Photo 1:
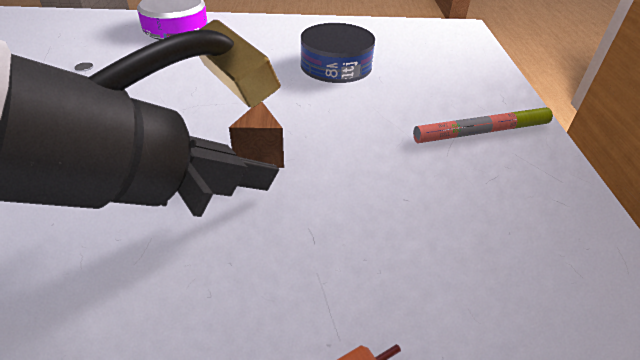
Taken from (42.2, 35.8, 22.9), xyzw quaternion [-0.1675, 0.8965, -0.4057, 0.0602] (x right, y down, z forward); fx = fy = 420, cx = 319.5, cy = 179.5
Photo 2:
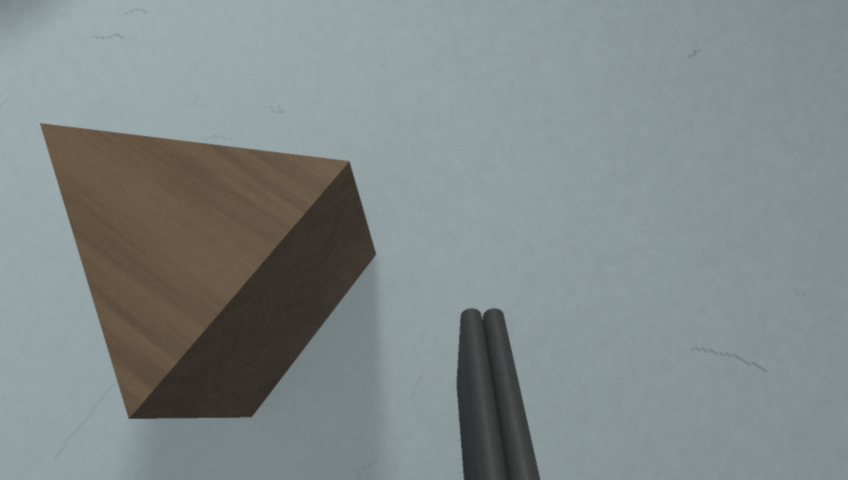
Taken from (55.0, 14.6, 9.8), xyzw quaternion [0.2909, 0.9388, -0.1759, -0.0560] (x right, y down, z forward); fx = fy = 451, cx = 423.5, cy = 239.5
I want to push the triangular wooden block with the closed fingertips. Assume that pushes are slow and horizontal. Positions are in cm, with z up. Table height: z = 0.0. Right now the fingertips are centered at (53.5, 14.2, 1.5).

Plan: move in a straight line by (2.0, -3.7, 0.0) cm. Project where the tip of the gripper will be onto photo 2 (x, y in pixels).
(283, 248)

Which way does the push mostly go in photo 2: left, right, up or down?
left

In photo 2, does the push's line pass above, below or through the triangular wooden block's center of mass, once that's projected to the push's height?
Above it

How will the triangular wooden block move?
It slides, and turns counterclockwise by about 20° (seen from above).

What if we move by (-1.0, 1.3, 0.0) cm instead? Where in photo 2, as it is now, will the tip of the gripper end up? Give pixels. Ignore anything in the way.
(569, 380)
